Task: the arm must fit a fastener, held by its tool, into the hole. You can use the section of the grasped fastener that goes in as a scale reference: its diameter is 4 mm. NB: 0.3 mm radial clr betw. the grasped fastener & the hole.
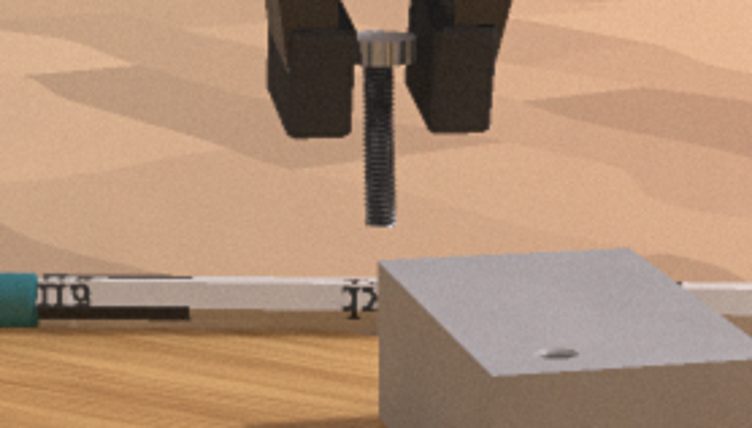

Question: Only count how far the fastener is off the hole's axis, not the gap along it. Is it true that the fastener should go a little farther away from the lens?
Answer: Yes
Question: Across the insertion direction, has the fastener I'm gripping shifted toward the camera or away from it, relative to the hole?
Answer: It has shifted toward the camera.
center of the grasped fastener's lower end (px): (380, 225)
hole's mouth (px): (555, 353)
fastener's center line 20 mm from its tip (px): (377, 63)
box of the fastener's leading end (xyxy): [364, 221, 397, 228]
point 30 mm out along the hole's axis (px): (555, 122)
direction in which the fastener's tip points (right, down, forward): [-0.05, 0.96, 0.29]
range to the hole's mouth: 39.4 cm
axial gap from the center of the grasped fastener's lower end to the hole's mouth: 18 mm
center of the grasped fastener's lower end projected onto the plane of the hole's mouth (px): (383, 367)
